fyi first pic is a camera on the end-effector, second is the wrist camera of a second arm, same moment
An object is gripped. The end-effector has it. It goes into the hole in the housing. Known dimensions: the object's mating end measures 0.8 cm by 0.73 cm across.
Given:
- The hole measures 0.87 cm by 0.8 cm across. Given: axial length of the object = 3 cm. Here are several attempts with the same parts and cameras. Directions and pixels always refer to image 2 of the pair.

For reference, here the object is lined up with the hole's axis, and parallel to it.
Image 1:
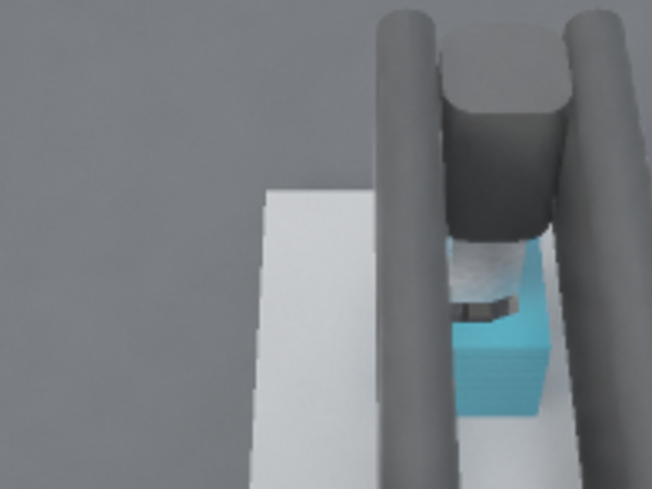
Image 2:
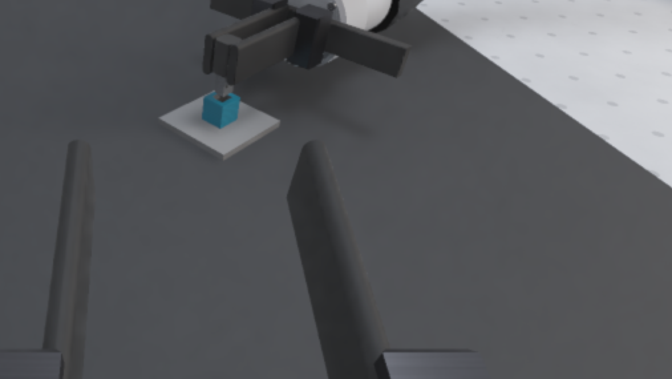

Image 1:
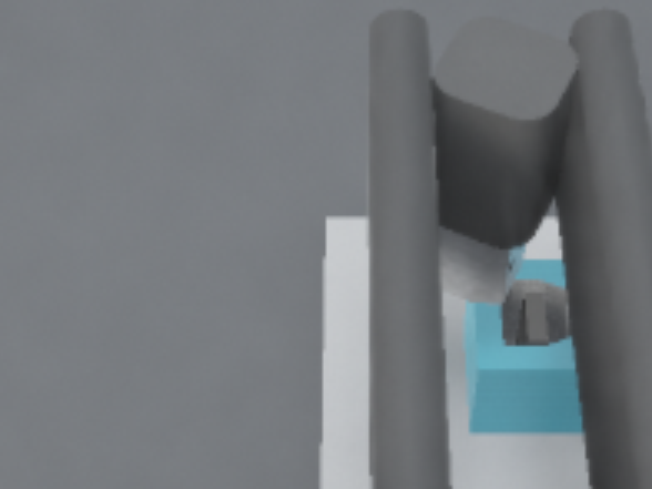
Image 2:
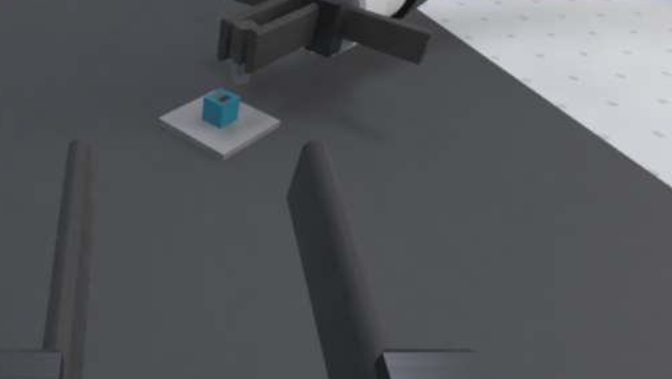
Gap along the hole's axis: 12.0 mm

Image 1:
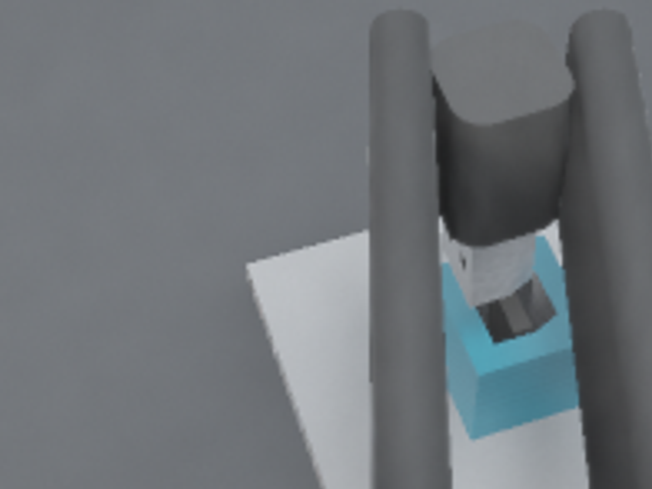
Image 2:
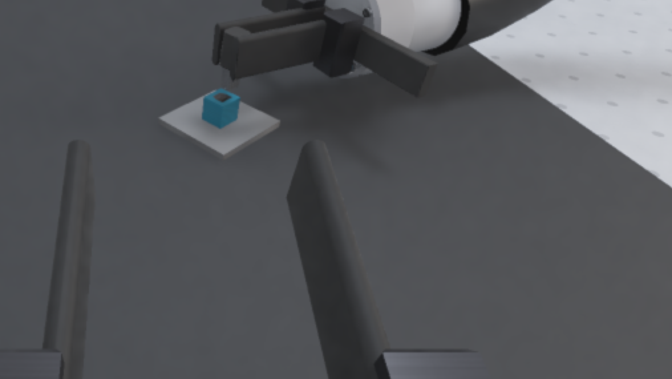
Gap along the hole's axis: 8.1 mm
